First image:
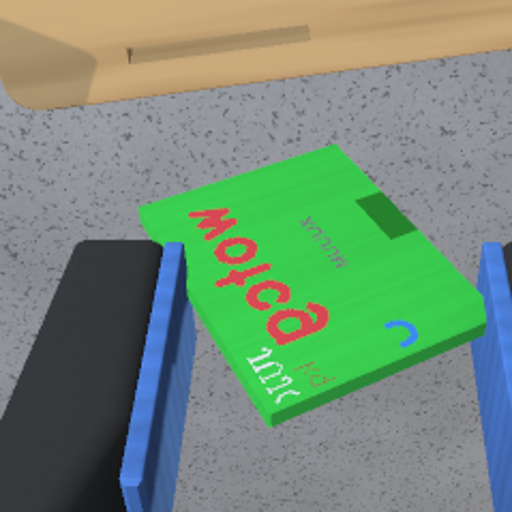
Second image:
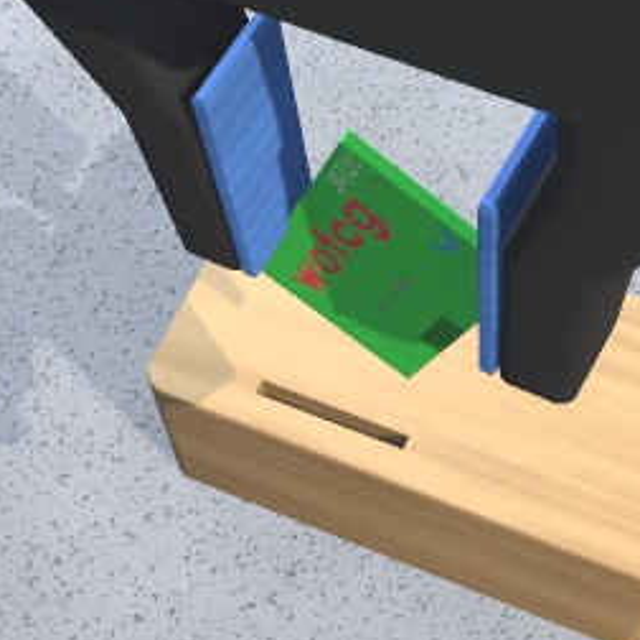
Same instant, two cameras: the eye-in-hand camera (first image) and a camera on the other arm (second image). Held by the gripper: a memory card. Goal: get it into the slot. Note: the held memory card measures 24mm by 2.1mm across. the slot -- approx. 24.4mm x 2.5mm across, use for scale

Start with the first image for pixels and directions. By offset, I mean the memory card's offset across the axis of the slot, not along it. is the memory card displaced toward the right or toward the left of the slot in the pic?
toward the right
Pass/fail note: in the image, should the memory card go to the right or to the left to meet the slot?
To the left
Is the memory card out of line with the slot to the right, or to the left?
right
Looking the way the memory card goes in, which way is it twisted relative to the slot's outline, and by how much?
Clockwise, 5°
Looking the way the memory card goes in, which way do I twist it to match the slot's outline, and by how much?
Counterclockwise, 5°
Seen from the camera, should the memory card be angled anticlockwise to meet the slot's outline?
Yes
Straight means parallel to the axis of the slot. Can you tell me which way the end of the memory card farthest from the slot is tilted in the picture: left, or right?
Right
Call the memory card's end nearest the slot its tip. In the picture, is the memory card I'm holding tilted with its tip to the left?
Yes
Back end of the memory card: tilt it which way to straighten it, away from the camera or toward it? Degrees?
Away from the camera, 3°
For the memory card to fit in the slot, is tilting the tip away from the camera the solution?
No
